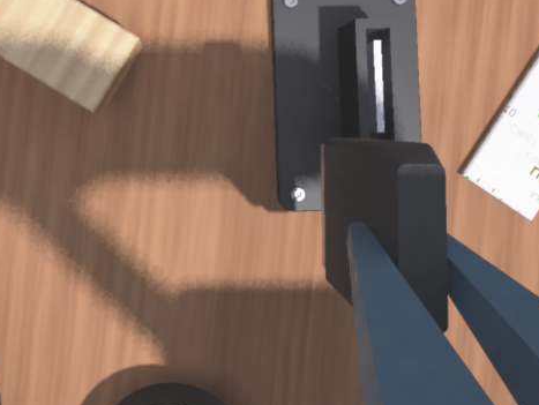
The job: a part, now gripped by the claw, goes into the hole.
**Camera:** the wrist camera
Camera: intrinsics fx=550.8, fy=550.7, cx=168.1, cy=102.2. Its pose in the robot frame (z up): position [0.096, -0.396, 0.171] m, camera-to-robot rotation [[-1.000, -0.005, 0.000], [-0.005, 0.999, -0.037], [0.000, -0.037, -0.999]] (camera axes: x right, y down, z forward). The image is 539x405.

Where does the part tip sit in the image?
(333, 204)

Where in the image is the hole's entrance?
(380, 86)

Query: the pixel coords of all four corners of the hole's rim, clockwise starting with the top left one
(365, 28), (389, 27), (394, 143), (370, 144)

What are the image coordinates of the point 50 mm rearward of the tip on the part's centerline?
(419, 247)

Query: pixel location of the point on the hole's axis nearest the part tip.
(388, 84)

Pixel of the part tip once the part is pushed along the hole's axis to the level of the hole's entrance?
(327, 201)

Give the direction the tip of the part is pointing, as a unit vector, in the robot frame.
[0.00, 0.00, -1.00]

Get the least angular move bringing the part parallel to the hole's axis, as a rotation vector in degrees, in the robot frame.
[0, 0, 0]

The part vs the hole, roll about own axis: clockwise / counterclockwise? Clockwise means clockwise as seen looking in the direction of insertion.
Clockwise

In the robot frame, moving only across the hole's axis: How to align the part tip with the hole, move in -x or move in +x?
-x

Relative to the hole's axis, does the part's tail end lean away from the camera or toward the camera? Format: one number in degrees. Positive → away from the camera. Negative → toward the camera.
0

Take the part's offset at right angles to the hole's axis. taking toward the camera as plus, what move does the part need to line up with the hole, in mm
-11 mm

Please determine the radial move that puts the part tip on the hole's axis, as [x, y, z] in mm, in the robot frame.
[-14.8, -31.7, 0.0]
